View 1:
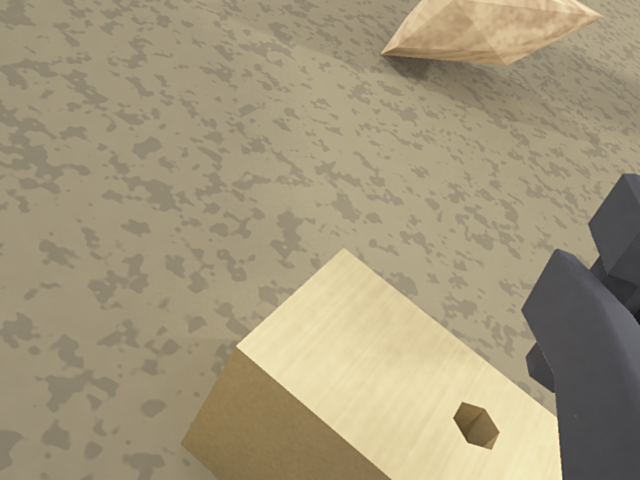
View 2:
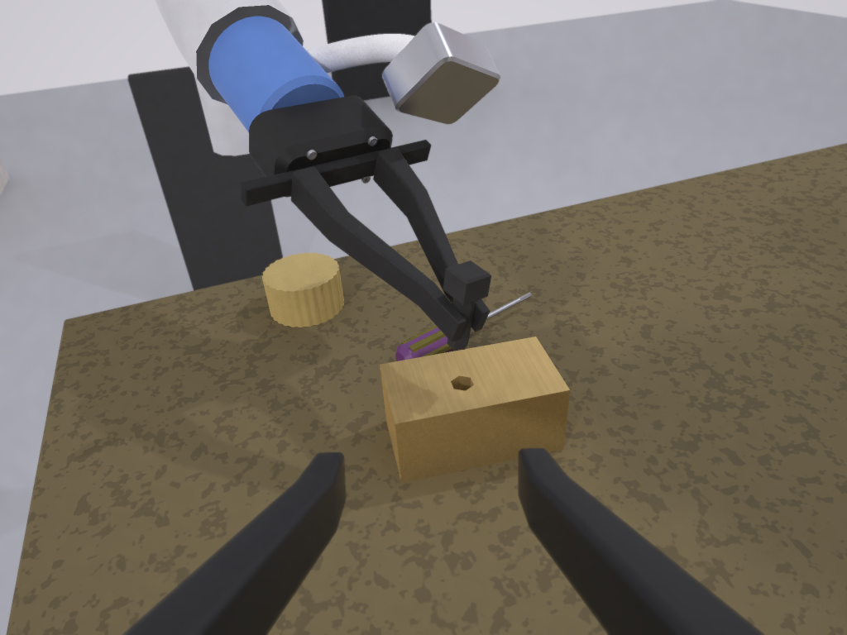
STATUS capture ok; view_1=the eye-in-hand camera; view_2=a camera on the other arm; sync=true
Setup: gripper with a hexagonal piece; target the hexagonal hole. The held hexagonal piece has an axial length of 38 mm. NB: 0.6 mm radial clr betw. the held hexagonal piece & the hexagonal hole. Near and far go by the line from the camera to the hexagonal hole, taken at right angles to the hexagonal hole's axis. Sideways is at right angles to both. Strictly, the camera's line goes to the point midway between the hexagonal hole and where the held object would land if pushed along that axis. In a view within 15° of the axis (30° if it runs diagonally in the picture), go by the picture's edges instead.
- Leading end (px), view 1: (548, 373)
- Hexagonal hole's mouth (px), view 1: (476, 425)
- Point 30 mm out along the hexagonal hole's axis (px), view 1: (571, 339)
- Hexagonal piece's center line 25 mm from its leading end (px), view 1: (628, 270)
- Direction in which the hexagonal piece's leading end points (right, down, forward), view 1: [-0.32, 0.76, 0.57]
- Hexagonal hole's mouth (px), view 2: (462, 383)
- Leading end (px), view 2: (457, 343)
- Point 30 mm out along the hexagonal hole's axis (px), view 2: (461, 330)
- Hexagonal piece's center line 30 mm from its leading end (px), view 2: (466, 286)
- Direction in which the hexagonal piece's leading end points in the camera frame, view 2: [-0.09, 0.81, 0.58]
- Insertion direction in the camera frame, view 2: [0.05, 0.82, 0.57]
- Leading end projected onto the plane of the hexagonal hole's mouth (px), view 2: (458, 382)
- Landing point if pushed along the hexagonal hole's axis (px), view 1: (480, 433)

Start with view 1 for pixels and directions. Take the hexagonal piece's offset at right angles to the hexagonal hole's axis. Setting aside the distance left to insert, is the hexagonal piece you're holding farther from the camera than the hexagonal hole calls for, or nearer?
Nearer

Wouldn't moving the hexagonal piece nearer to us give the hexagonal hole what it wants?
No

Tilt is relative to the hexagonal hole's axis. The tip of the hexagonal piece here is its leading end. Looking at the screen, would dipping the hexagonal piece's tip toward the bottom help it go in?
No

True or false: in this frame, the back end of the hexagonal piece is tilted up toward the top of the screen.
True
